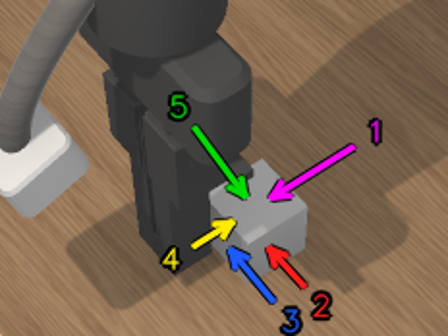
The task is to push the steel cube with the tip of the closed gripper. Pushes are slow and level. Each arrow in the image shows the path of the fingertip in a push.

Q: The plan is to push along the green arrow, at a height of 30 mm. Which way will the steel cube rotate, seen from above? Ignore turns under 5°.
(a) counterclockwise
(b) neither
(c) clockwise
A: b

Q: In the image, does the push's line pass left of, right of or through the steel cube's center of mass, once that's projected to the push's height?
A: Through it

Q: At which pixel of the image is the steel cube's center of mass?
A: (255, 222)

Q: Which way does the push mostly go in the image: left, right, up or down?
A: down

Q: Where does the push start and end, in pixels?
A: From (195, 128) to (244, 195)
